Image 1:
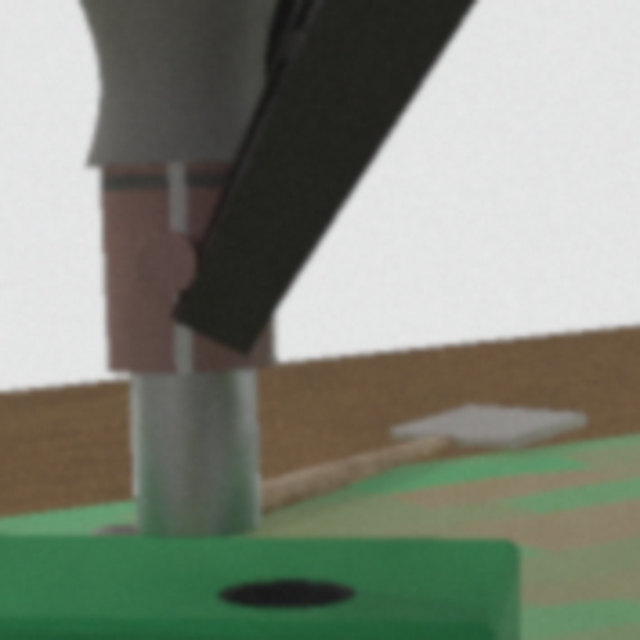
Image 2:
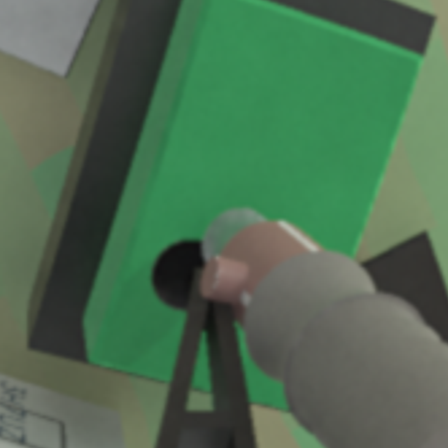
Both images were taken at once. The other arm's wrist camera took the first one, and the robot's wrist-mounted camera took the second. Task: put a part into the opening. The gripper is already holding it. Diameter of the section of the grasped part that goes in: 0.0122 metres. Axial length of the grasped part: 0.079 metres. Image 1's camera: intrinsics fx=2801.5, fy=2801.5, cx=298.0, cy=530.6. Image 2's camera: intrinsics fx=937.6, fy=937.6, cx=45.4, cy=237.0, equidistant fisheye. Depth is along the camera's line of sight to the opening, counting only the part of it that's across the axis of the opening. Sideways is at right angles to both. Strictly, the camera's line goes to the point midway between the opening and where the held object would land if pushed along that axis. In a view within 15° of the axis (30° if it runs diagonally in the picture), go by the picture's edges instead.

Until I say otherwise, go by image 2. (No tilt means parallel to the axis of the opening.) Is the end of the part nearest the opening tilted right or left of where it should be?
left
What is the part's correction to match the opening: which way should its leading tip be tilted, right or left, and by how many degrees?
Right, 4 degrees
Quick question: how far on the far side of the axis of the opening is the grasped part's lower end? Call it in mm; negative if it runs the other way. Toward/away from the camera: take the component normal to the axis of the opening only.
-2.7
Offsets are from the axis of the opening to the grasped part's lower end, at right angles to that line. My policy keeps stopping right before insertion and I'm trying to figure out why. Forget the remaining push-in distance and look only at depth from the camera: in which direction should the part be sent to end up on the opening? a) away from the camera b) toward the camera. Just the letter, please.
a
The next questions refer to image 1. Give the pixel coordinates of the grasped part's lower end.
[198, 531]
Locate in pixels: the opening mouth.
[286, 593]
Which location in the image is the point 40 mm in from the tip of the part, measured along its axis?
[182, 116]
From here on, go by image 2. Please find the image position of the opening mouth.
[188, 275]
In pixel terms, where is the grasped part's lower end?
[236, 242]
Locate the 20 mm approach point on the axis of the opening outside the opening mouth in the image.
[208, 318]
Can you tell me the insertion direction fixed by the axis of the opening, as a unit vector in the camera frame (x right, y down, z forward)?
[-0.01, -0.29, 0.96]
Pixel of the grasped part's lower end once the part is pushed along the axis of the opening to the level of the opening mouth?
[231, 233]
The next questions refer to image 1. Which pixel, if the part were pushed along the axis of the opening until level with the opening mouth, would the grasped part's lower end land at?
[200, 582]
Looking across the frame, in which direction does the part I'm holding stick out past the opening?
To the left.
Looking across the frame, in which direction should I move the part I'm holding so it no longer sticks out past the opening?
To the right.
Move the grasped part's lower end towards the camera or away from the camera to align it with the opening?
Towards
